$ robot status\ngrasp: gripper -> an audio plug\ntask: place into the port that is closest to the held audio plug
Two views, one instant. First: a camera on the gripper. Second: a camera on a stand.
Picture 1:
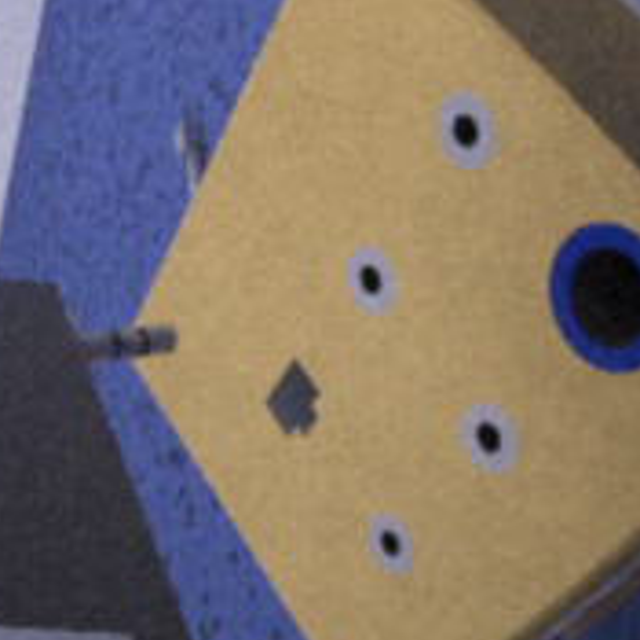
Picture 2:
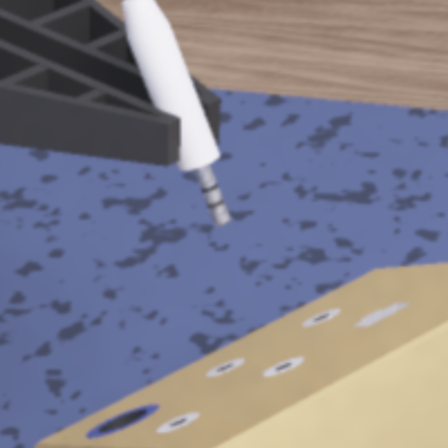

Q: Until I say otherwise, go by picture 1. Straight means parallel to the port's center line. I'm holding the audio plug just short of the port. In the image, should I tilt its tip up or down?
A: Up
